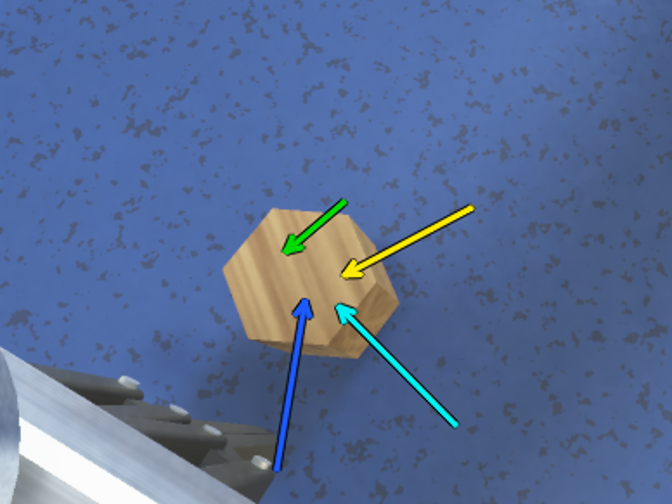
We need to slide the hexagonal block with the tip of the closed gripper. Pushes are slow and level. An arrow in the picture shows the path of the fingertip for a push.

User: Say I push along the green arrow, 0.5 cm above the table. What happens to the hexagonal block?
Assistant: It slides, and turns counterclockwise by about 30° (seen from above).
